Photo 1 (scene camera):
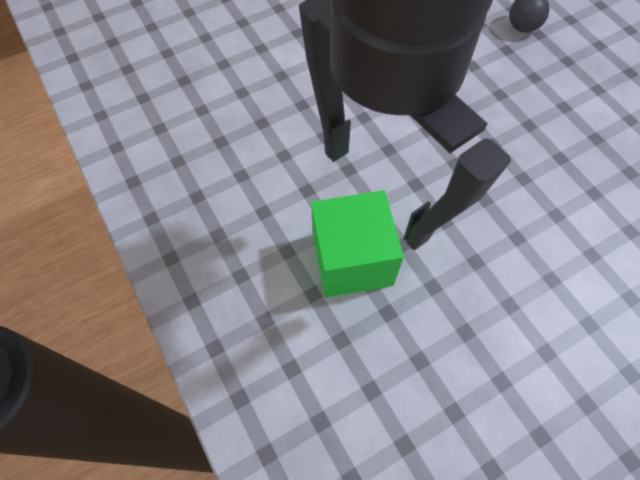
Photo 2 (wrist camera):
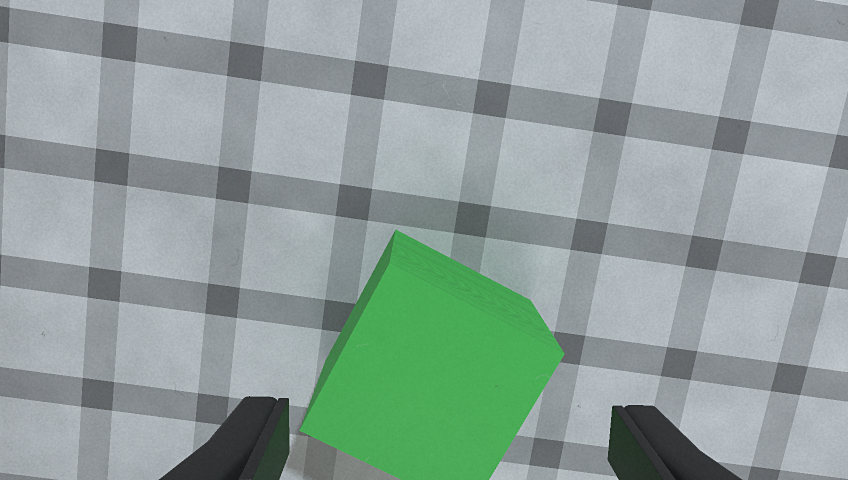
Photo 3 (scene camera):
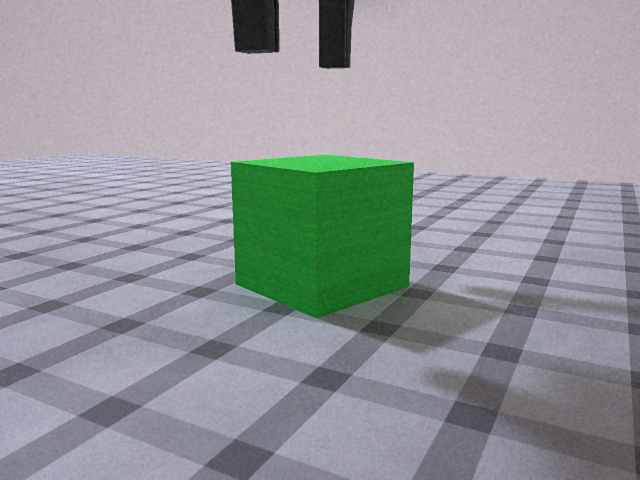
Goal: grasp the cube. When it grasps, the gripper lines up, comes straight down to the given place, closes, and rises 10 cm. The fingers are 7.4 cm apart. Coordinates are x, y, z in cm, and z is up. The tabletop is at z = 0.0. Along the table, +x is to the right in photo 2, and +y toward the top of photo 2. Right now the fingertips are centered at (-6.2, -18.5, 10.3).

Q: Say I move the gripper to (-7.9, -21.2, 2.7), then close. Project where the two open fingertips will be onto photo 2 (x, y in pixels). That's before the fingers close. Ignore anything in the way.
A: (285, 397) and (494, 401)

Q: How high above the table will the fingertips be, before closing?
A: 2.7 cm

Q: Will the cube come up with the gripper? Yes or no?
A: No

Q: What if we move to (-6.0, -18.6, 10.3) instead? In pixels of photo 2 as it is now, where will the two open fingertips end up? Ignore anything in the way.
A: (299, 429) and (618, 436)

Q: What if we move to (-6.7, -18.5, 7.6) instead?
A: (288, 379) and (560, 385)

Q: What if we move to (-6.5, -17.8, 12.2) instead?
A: (256, 436) and (623, 444)

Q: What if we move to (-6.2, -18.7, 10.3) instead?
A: (290, 436) and (608, 443)

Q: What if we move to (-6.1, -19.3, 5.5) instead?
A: (322, 379) and (564, 385)

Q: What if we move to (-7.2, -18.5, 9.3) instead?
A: (255, 407) and (557, 414)

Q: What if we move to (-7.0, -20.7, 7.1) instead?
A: (286, 445) and (545, 451)
